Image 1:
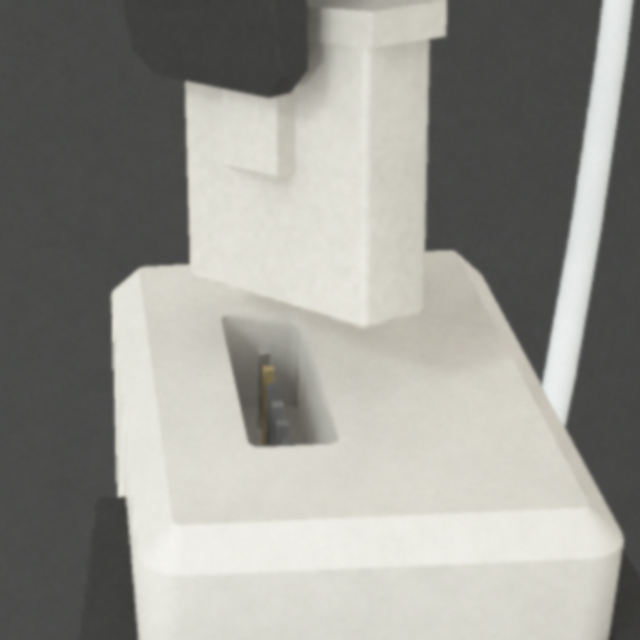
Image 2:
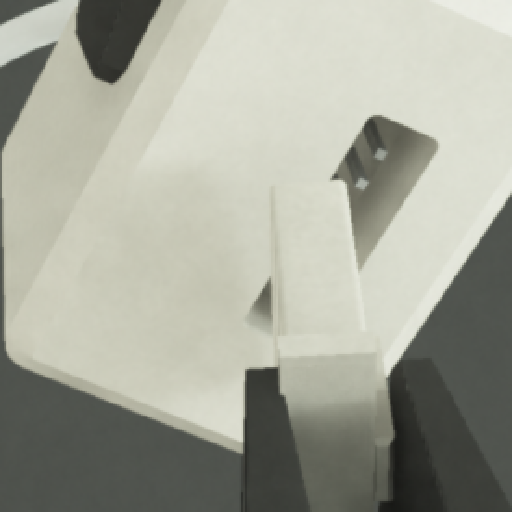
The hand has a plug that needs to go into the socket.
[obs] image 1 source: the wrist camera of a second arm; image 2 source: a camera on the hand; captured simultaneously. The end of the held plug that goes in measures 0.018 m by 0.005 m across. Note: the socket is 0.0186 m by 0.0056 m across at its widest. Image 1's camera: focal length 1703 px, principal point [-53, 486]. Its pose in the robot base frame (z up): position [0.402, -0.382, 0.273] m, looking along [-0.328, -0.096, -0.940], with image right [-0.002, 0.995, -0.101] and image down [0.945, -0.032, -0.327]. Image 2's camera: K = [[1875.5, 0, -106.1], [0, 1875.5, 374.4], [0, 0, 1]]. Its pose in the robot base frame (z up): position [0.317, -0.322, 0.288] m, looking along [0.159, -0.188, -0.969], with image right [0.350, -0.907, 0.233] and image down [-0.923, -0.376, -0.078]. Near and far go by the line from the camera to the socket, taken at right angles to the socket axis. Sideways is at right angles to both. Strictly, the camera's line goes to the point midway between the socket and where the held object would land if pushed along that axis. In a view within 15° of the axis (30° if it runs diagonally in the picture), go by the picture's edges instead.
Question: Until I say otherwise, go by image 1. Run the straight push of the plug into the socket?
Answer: Not yet. Swing the plug's rear end 2.0 deg right and 9.9 deg closer to the camera, pivoting on its leading end. Twist it 31.4 deg clockwise, as seen from its rear end. Shift the plug 1.4 mm left and 2.7 mm closer to the camera. Then push it straight in.
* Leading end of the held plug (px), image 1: [300, 294]
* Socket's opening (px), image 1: [276, 374]
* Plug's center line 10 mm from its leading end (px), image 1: [299, 141]
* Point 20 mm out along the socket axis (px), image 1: [283, 78]
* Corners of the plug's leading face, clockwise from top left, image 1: [188, 276], [246, 263], [426, 314], [363, 330]
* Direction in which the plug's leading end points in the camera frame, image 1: [0.08, 0.93, 0.36]
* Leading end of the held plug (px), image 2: [308, 286]
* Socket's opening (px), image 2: [338, 237]
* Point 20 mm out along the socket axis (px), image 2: [390, 386]
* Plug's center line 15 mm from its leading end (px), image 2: [323, 433]
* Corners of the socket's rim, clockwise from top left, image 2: [372, 111], [443, 142], [306, 353], [239, 326]
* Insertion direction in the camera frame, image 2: [0.04, -0.52, 0.85]
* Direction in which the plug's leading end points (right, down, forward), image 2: [0.10, -0.65, 0.75]
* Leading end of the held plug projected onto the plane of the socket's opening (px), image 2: [298, 255]
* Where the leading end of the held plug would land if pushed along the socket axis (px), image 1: [298, 356]
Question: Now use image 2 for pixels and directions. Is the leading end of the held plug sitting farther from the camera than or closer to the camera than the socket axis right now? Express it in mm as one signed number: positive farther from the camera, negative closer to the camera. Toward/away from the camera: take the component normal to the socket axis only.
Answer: 0.4
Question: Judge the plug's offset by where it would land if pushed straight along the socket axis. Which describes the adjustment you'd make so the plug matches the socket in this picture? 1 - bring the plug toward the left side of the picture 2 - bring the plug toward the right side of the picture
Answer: 2
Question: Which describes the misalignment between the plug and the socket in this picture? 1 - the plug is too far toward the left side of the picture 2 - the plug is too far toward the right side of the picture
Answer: 1
